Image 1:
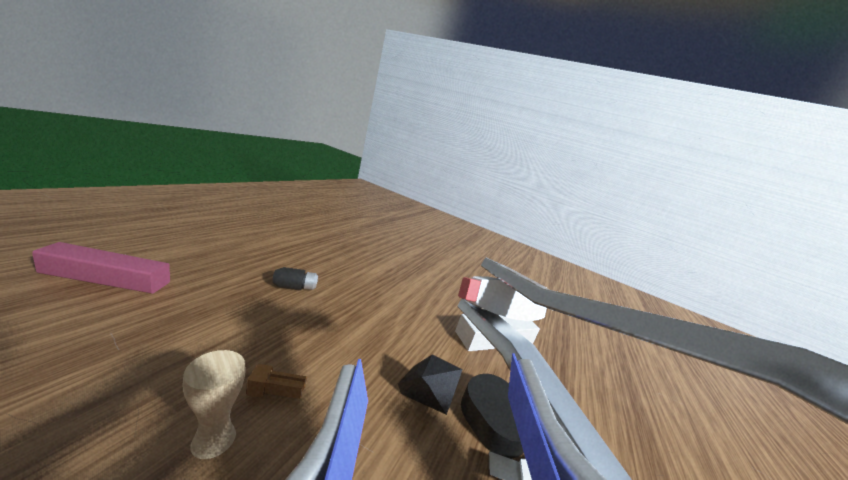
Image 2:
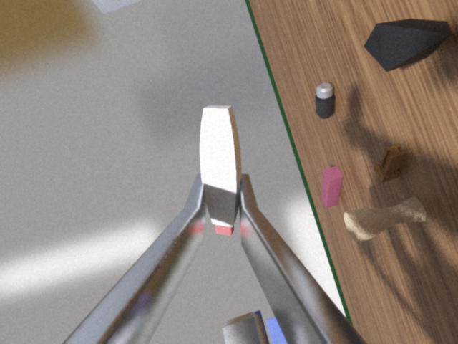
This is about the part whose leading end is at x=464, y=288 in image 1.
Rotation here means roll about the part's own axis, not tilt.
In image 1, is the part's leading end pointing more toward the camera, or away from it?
toward
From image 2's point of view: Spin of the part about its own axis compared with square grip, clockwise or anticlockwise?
clockwise
